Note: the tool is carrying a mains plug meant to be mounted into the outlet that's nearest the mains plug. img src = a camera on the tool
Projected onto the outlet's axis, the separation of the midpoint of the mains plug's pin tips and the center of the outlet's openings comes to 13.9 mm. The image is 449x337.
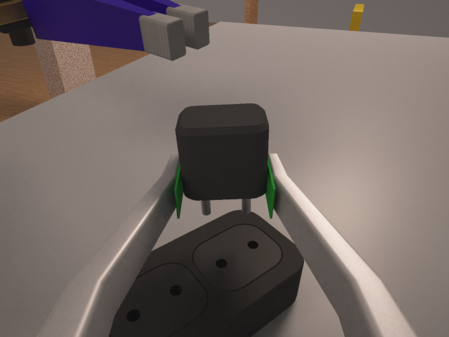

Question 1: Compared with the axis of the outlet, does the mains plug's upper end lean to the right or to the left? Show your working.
Tip at (226, 212)
50 mm back along its center line: (221, 115)
If it were straight, that would be at (227, 116)
The difference has a component of 6.1 px to the left
At about 2.54 px/mm, that's 6.1 / 2.54 = 2.4 mm
Its upper end leans asin(2.4 / 50) = 3° that way, so its tip points to the right
Final answer: Left

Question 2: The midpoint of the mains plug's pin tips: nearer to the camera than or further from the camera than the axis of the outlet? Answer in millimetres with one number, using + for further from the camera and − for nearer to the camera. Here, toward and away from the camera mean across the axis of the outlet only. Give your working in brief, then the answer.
Tip at (226, 212), outlet at (237, 253)
Gap along the axis ≈ 13.9 mm
Pushed straight in, it lands at (226, 233)
Its miss has a component of 19.9 px further from the camera
Scale that way ≈ 1.53 px/mm
Offset = 19.9 / 1.53 = 13.0 mm
Final answer: 13.0

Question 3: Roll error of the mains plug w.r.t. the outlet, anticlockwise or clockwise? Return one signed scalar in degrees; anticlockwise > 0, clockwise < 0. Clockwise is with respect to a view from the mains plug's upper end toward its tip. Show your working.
Across its tip, its midline runs from (202, 213) to (250, 211)
Matched to the outlet, that would run from (206, 223) to (244, 202)
So it's rolled about 37° clockwise
Final answer: -37

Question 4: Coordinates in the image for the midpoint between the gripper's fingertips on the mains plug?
(224, 167)

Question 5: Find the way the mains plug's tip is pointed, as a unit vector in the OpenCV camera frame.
[0.05, 0.83, 0.55]

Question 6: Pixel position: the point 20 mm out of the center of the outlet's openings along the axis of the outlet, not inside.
(239, 222)
